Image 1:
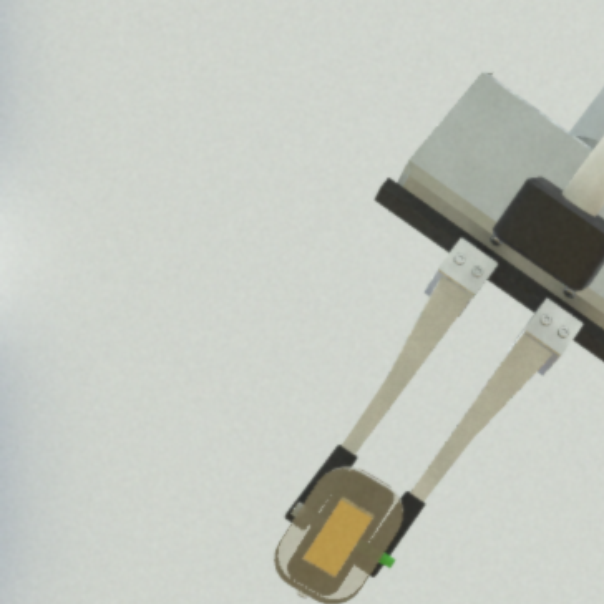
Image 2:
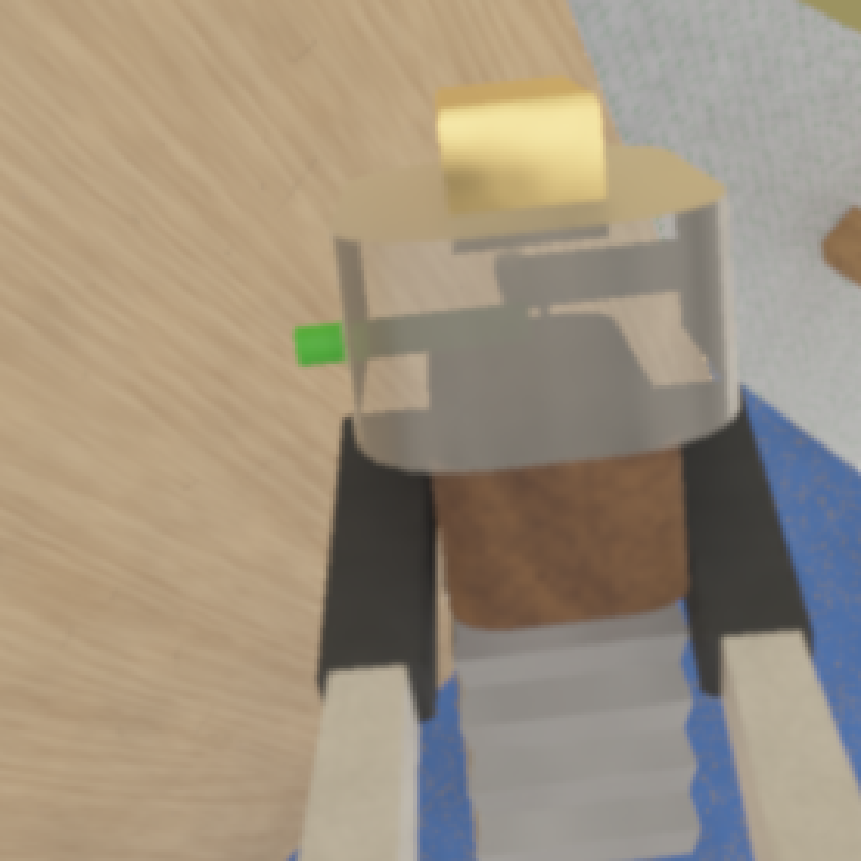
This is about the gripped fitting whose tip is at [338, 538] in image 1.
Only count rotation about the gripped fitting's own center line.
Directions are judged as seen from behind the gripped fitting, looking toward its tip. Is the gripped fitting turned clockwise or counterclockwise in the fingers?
clockwise

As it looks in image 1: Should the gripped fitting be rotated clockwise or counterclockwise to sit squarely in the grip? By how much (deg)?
4 degrees clockwise
